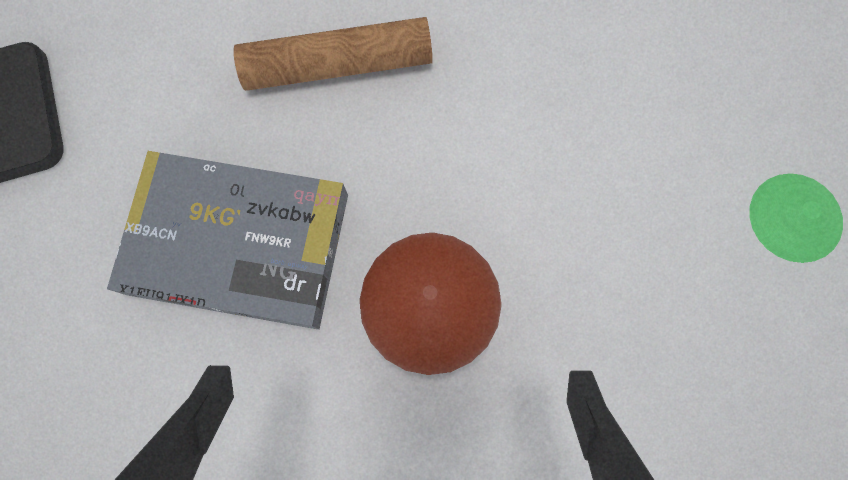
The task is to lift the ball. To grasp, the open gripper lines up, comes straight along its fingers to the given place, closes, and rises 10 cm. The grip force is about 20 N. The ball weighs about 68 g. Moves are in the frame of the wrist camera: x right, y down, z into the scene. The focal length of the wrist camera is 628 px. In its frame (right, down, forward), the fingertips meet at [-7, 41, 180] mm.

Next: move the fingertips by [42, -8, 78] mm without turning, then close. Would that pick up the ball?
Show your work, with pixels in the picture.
Open fingertips: [392, 318] and [626, 321]
Their height above the table: 39 mm
Way in: a finger hits the ball at [388, 324].
Answer: No
